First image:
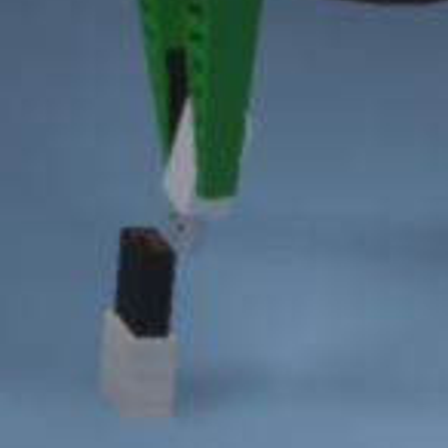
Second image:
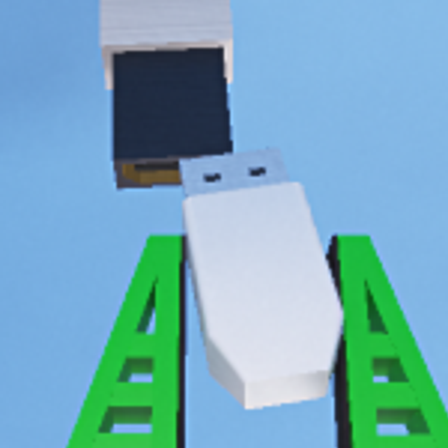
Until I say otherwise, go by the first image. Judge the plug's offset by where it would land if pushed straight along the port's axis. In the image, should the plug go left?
Yes
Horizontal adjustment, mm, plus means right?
-7 mm
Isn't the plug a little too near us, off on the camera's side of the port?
Yes
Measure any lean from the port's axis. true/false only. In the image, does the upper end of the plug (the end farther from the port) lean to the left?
false
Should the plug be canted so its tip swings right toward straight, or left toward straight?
Right
